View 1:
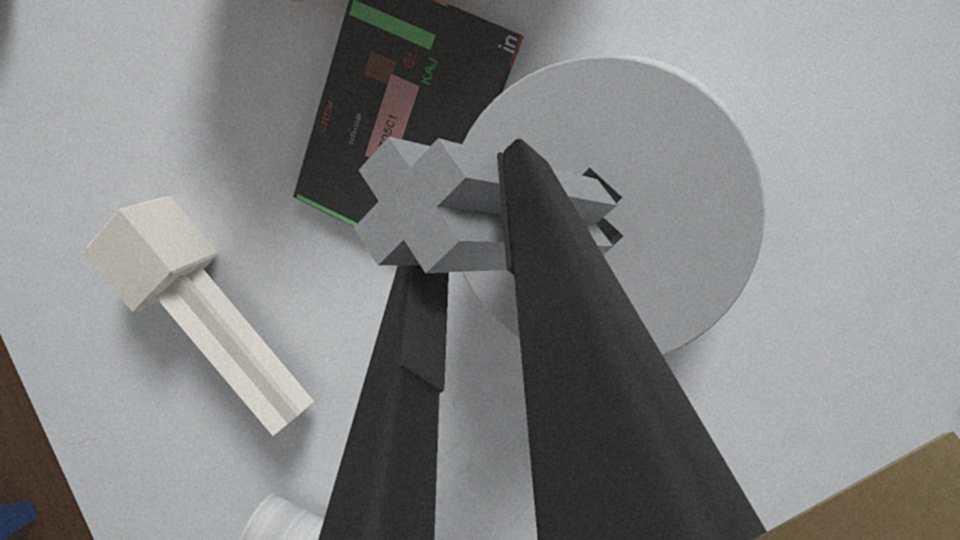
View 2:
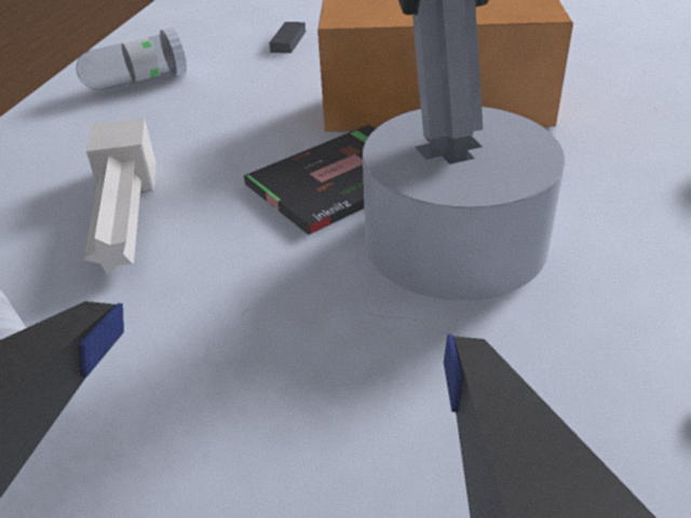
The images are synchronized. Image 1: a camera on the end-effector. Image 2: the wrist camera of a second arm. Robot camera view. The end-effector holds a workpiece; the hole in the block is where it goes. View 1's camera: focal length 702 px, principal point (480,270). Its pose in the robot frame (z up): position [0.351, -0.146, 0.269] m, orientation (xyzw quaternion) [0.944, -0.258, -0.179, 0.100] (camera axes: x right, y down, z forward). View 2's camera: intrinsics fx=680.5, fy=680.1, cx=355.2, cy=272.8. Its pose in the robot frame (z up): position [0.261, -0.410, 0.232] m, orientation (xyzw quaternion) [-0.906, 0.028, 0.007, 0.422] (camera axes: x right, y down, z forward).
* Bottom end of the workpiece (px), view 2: (453,133)
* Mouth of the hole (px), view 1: (572,218)
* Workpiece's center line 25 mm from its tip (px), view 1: (529,217)
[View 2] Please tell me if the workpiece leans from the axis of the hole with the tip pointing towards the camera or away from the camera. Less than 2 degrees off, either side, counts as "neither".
Towards
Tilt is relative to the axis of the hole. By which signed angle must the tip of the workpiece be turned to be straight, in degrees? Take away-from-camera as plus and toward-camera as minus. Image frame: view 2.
+18°
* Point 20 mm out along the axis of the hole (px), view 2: (451,101)
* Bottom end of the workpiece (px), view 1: (573,221)
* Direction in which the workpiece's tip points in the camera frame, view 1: [0.51, -0.02, 0.86]
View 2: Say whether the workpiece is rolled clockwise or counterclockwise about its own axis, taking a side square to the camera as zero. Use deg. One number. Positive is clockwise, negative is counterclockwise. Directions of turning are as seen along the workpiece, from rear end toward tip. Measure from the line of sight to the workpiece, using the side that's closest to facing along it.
-20
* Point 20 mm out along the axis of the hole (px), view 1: (558,236)
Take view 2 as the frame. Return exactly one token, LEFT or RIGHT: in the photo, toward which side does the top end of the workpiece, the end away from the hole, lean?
LEFT
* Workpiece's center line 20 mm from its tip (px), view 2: (449,82)
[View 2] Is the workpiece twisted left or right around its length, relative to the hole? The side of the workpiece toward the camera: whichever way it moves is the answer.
Left
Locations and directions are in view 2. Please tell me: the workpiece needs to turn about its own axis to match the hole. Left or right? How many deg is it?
5 degrees right
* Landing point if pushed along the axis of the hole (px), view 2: (452,147)
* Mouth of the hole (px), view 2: (448,146)
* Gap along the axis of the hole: 6.4 mm
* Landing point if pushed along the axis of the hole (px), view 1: (577,216)
